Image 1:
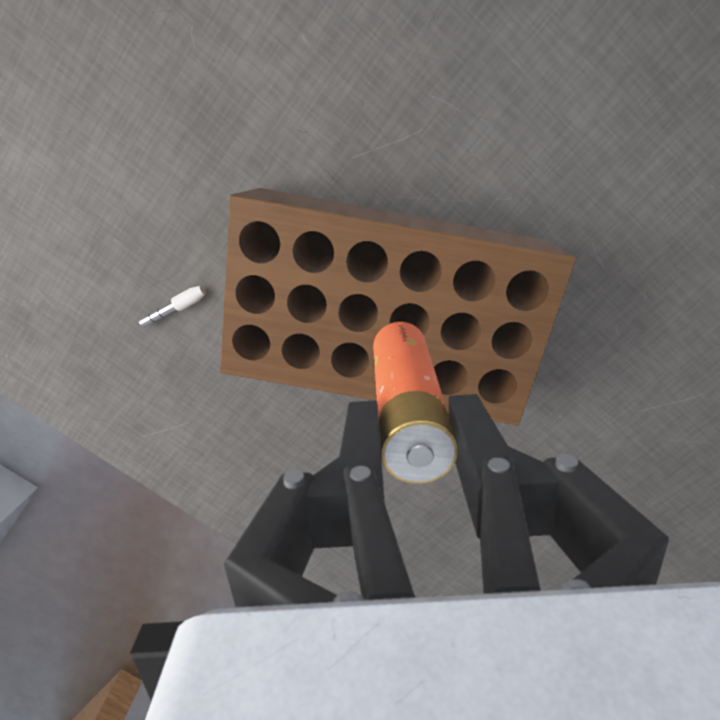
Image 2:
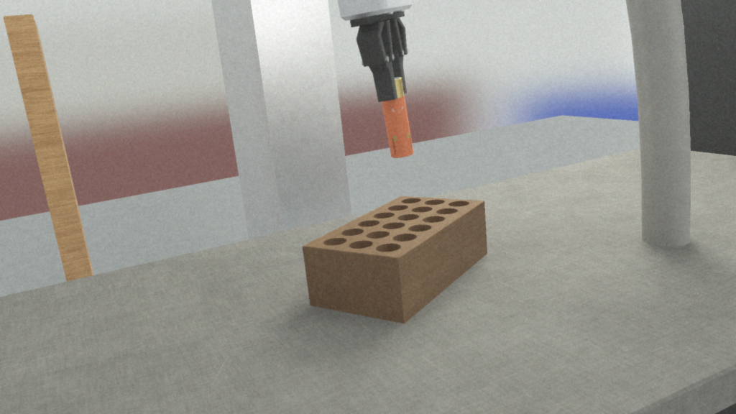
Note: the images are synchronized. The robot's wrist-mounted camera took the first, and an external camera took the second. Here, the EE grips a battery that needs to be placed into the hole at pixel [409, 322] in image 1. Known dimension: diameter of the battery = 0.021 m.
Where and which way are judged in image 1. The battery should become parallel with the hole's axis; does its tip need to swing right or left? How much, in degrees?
3.5° right
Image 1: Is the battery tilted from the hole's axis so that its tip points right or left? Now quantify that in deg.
3.5° left
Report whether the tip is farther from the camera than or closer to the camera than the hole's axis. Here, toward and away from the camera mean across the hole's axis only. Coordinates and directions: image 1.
Closer
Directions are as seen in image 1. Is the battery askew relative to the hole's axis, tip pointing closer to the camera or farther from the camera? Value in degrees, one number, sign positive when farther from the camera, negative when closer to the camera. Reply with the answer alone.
-3.7
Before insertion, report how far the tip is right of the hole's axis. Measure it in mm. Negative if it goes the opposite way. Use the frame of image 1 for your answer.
-5.5
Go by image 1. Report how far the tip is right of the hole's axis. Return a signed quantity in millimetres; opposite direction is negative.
-5.5
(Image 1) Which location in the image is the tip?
[399, 345]
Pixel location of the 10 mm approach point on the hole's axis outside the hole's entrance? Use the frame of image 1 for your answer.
[410, 328]
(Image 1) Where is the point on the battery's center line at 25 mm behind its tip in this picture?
[404, 375]
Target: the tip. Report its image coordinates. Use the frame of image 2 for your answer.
[402, 155]
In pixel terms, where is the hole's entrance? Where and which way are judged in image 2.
[393, 225]
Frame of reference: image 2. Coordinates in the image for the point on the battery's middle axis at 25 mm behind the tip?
[398, 128]
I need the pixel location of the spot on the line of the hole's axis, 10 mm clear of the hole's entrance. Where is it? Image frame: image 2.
[392, 215]
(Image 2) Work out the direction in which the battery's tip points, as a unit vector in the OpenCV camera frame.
[0.18, 0.94, 0.28]
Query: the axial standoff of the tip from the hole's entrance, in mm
66.6
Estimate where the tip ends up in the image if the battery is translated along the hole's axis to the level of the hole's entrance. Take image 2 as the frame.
[408, 223]
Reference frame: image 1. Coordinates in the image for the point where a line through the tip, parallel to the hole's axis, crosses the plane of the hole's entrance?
[397, 299]
